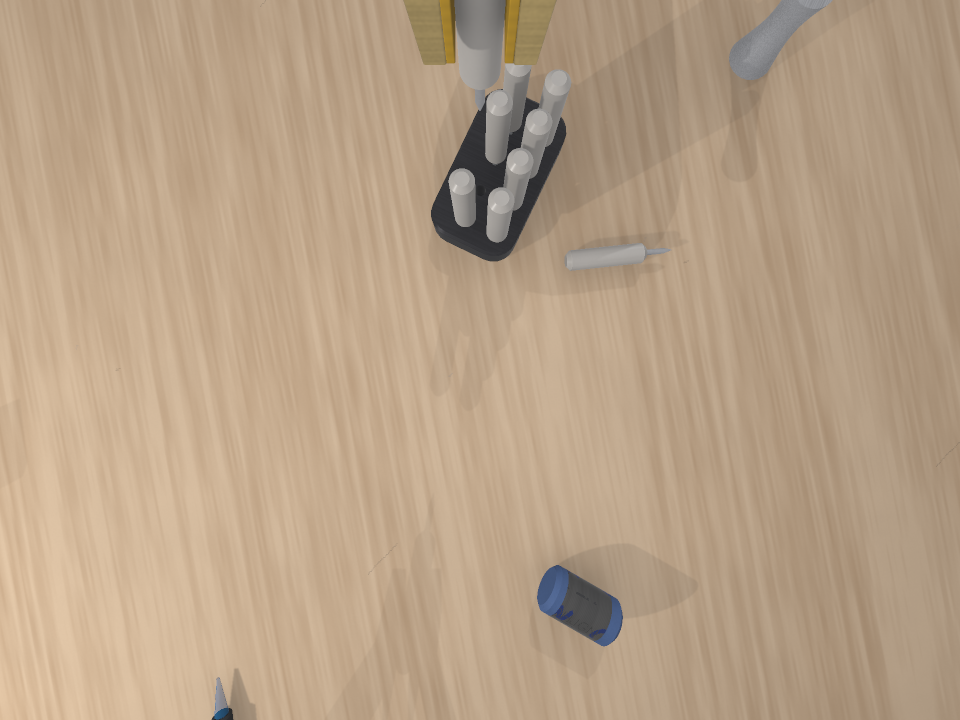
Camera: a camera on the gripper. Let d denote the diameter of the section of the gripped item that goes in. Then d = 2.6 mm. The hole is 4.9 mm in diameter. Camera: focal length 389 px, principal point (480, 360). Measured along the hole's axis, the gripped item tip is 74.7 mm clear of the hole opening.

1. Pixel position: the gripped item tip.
(479, 110)

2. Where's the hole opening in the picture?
(480, 190)

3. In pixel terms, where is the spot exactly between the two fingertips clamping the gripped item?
(480, 13)

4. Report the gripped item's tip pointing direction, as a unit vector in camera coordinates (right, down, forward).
[0.00, 0.00, 1.00]

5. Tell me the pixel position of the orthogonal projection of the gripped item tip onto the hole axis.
(481, 68)

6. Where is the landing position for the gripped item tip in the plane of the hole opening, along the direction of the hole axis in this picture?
(479, 215)

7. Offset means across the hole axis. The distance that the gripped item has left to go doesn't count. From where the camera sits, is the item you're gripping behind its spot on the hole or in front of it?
In front

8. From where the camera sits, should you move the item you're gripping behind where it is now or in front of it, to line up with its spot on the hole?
Behind
